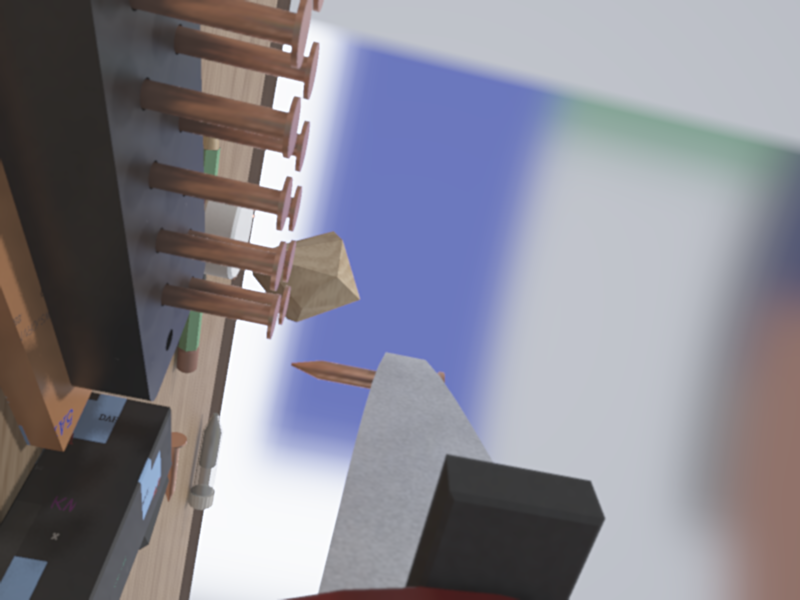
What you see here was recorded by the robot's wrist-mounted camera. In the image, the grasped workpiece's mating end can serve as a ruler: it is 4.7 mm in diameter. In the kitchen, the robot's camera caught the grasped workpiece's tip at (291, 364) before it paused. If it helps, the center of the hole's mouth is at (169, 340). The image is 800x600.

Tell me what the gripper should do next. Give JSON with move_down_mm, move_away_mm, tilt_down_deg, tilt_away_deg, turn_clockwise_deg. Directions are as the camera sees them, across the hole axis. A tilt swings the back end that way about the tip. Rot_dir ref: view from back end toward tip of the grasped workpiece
{"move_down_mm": 0.0, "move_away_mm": 0.0, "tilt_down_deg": 0, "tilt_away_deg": 0, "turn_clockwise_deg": 0}
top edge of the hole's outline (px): (172, 328)
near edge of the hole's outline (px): (166, 339)
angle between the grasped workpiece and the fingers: 90°
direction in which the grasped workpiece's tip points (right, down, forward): [-0.98, -0.20, -0.09]
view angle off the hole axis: 78°
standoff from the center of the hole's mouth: 29 mm
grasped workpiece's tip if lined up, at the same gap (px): (291, 364)
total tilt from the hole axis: 0°
